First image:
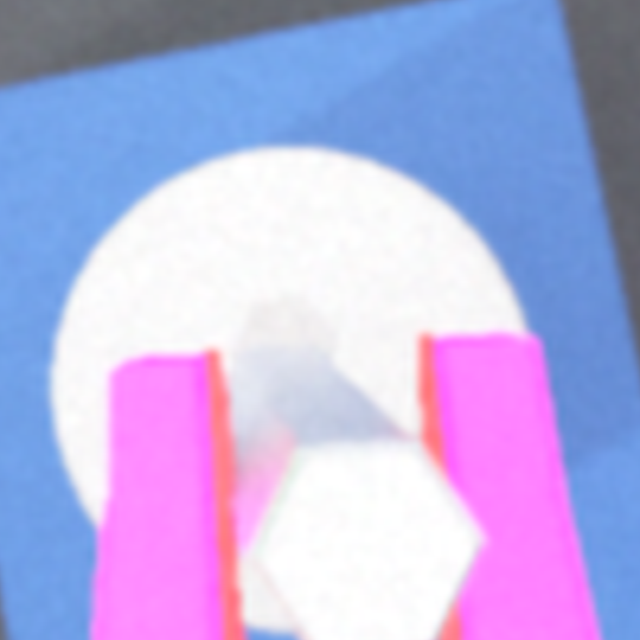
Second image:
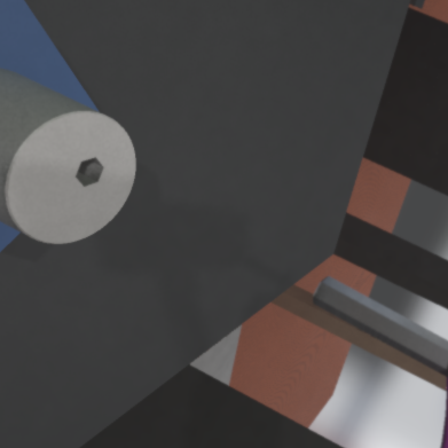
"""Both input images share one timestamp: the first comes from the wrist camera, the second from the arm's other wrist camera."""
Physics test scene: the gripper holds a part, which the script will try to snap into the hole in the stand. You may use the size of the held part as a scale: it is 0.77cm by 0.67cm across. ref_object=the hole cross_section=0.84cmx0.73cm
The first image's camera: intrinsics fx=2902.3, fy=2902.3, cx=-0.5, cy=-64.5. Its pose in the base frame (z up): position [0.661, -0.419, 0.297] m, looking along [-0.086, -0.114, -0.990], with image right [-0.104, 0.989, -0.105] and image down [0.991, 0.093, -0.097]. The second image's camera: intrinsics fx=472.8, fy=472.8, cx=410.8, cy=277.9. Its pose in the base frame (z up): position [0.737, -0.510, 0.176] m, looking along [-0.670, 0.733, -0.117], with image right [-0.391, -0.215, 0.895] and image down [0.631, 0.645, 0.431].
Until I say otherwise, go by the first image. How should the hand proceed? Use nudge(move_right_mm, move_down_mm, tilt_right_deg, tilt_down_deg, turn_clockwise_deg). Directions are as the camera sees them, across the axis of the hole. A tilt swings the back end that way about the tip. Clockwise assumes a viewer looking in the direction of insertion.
nudge(-0.4, -0.5, -3, -1, -7)
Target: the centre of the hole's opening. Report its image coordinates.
(285, 343)
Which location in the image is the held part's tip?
(282, 409)
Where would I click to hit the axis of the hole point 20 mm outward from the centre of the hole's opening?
(283, 355)
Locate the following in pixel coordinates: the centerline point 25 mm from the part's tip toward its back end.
(308, 453)
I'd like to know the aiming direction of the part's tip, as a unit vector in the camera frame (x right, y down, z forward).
[0.05, 0.09, 1.00]
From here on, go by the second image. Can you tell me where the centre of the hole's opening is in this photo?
(90, 172)
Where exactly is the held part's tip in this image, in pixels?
(319, 288)
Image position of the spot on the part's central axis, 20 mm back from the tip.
(391, 328)
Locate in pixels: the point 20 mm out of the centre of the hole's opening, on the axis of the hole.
(153, 203)
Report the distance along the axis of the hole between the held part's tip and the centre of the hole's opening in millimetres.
68.8 mm
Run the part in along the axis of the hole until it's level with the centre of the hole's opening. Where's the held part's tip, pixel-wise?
(88, 174)
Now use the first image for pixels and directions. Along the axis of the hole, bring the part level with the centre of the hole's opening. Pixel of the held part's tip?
(290, 350)
